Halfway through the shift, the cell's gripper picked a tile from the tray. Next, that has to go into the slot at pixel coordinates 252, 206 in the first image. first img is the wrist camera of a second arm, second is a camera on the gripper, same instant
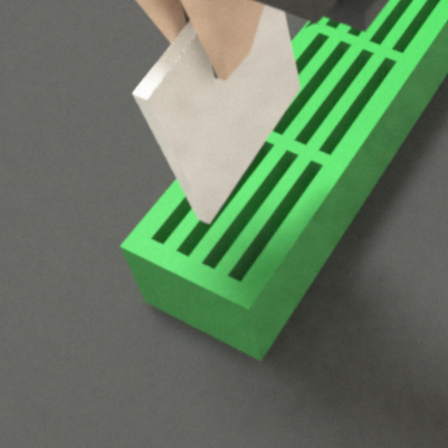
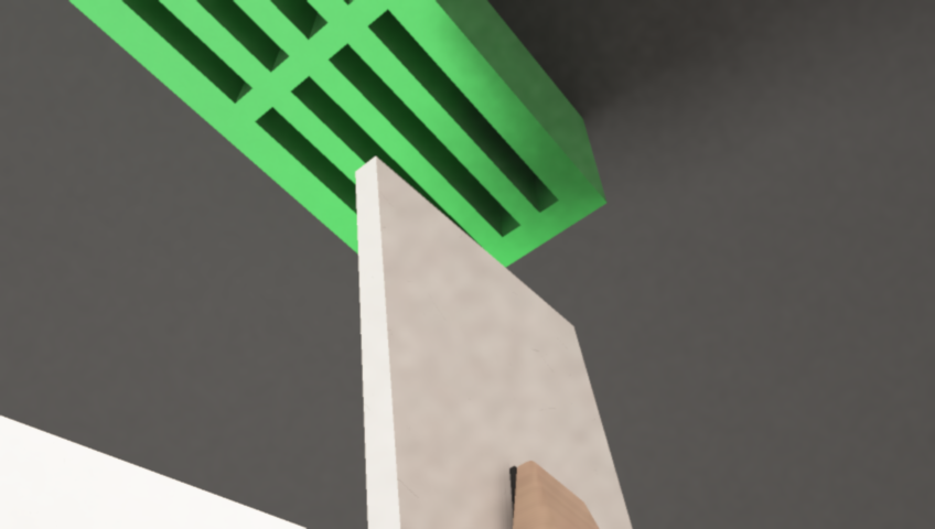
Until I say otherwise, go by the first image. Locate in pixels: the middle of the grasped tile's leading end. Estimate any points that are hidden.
(251, 150)
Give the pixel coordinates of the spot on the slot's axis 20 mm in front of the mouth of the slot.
(247, 177)
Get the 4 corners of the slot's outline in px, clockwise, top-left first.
(286, 149), (299, 154), (214, 269), (201, 263)
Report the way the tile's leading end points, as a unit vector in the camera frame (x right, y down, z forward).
[0.05, 0.49, 0.87]
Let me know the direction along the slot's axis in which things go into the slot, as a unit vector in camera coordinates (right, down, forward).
[0.00, 0.60, 0.80]
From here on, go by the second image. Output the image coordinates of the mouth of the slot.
(431, 148)
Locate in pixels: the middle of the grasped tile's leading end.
(476, 257)
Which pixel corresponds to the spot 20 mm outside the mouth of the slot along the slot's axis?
(430, 192)
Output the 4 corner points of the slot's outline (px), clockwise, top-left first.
(327, 59), (347, 43), (521, 225), (502, 237)
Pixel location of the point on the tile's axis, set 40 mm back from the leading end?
(507, 419)
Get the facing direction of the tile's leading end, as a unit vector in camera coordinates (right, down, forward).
[-0.12, -0.69, 0.71]
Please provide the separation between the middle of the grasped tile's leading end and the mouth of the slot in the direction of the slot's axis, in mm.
47 mm
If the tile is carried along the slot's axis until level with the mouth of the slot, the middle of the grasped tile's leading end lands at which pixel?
(470, 141)
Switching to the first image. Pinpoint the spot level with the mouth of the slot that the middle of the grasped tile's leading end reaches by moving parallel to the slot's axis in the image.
(264, 222)
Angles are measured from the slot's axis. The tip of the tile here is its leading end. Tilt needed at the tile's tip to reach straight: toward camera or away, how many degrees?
Toward, 7°
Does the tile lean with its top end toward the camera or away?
toward
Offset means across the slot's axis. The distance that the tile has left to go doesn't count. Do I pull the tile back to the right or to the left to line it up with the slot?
left
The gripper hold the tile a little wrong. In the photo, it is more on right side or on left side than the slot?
Right side
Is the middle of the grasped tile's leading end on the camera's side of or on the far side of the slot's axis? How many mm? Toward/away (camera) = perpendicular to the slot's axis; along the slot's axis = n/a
camera's side, 9 mm
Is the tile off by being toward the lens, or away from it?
Toward the lens, 9 mm.
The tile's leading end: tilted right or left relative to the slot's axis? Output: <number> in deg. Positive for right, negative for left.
5
